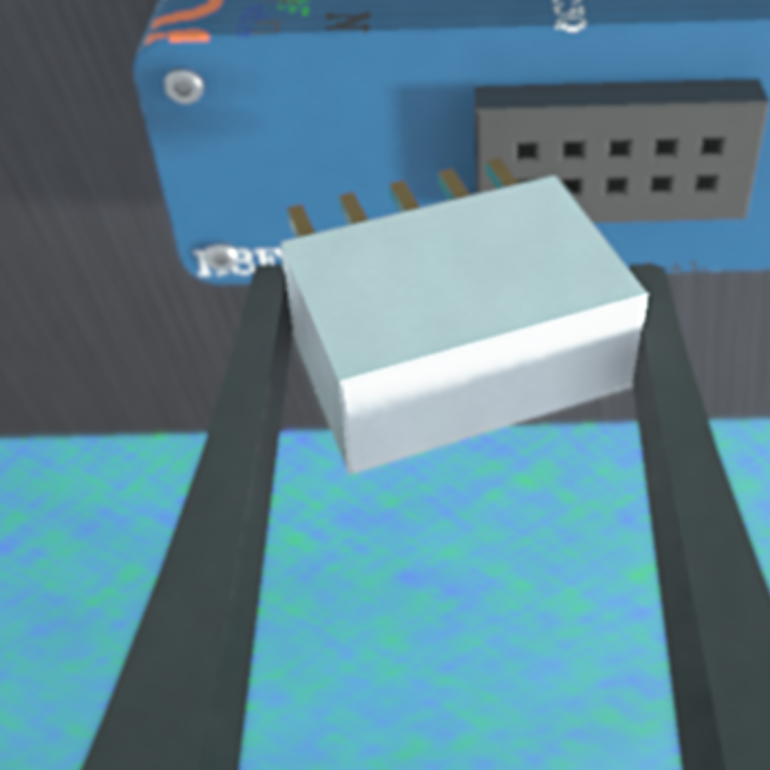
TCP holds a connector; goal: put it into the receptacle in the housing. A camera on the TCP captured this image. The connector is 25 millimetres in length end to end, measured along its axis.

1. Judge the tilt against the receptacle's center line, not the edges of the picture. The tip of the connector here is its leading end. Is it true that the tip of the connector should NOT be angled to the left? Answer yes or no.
yes
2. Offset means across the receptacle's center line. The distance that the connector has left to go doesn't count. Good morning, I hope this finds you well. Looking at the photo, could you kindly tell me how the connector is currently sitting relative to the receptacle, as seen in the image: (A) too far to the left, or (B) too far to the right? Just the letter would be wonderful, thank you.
A
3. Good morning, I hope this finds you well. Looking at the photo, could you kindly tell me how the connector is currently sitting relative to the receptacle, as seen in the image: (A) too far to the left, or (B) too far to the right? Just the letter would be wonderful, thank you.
A
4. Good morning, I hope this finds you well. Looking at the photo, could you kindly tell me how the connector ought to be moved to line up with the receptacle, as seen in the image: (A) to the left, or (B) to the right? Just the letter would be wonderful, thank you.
B
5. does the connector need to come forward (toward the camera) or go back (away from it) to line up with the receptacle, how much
back, 7.8 mm
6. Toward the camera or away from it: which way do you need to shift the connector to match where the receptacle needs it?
Away
